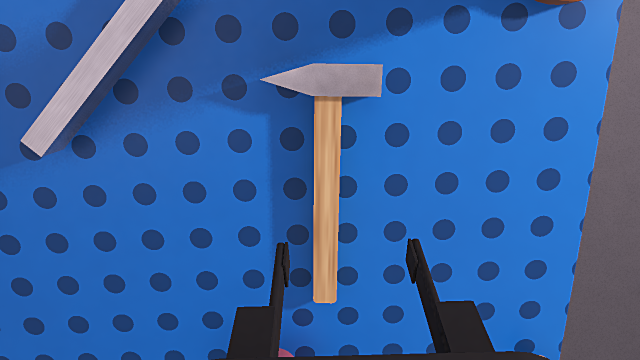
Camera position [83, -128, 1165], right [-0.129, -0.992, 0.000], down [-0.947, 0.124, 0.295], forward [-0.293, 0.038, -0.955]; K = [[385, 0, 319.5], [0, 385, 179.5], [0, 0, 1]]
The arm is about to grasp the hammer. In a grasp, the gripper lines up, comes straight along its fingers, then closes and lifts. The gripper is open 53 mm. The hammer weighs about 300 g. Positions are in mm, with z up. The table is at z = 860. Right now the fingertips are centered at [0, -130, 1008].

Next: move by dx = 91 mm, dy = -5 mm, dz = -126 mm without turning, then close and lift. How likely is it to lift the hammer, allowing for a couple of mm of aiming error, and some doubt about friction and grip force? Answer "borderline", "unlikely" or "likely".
unlikely

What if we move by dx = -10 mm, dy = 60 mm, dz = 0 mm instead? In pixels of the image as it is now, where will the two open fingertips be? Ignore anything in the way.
[164, 287] and [278, 284]

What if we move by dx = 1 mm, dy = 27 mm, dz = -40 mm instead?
[245, 221] and [341, 219]
